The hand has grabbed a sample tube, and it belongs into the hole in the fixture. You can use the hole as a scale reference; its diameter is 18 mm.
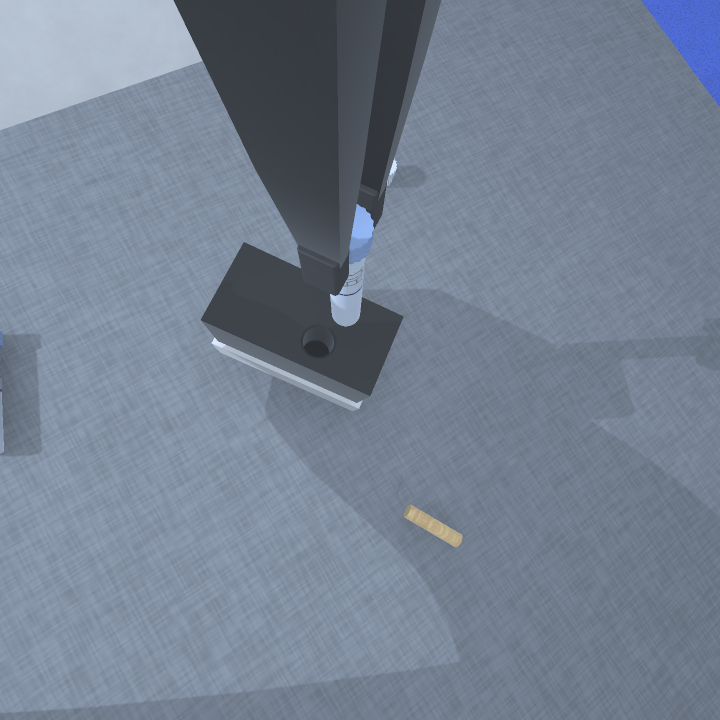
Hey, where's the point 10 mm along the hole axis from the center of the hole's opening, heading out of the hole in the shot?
x=319, y=337

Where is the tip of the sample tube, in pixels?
x=345, y=313

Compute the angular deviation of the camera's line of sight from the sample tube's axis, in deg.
21 deg

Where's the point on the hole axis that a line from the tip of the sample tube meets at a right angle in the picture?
x=321, y=330

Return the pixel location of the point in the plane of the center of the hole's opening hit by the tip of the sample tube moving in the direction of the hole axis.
x=340, y=326

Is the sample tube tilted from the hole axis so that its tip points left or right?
right

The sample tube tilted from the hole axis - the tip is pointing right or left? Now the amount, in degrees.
right, 7 deg

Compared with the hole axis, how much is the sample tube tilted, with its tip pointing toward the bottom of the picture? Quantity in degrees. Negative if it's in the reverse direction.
4

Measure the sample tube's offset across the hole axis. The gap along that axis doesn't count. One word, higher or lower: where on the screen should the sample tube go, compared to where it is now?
lower

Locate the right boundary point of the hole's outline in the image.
x=334, y=342

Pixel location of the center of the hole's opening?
x=318, y=341

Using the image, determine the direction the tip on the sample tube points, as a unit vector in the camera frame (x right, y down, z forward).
[-0.05, 0.27, 0.96]

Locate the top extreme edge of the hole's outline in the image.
x=319, y=326

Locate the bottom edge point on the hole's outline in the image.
x=318, y=356
